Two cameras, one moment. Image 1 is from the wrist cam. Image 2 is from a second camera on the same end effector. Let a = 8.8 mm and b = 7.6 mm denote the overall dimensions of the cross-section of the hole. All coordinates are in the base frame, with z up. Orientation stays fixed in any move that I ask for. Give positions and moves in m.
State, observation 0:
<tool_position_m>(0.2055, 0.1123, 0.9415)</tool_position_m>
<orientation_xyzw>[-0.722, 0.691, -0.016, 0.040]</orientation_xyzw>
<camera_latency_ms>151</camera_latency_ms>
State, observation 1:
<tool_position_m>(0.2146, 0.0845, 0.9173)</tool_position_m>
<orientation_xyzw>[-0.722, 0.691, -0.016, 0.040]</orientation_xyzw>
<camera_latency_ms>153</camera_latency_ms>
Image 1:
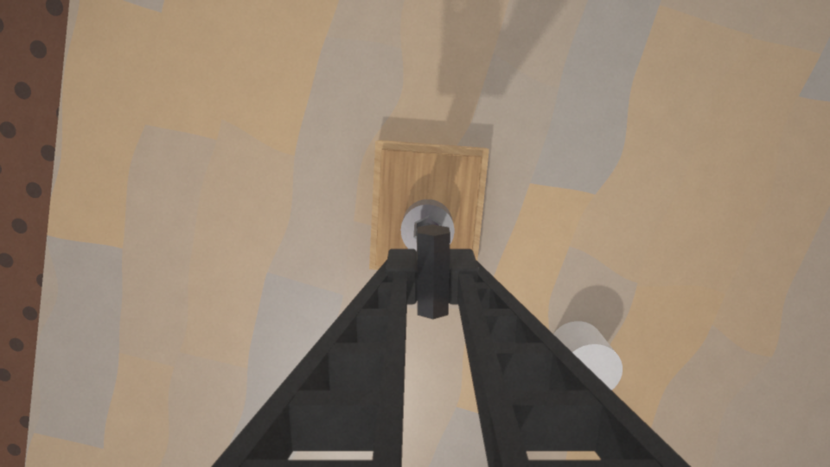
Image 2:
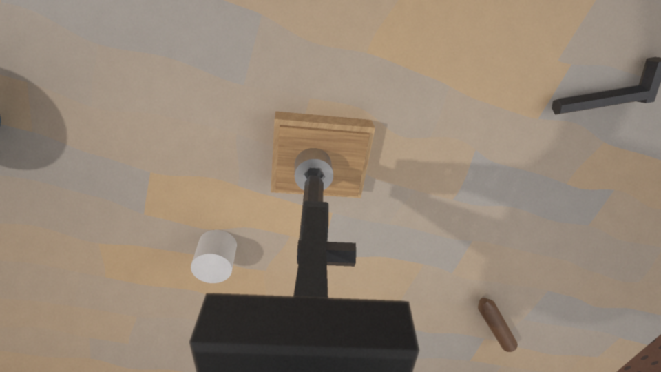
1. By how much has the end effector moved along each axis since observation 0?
(0.0091, -0.0278, -0.0242)
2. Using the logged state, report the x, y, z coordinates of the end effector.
(0.2146, 0.0845, 0.9173)
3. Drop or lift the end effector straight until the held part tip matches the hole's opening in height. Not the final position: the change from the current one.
(0.0000, 0.0000, -0.0048)
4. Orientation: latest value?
[-0.722, 0.691, -0.016, 0.040]
